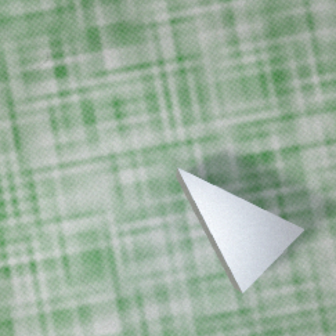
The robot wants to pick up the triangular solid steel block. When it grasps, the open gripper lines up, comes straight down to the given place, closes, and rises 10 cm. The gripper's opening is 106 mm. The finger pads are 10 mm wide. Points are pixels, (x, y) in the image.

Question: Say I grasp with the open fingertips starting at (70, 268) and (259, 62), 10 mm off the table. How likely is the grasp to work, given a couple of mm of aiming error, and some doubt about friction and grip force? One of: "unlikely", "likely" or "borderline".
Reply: borderline
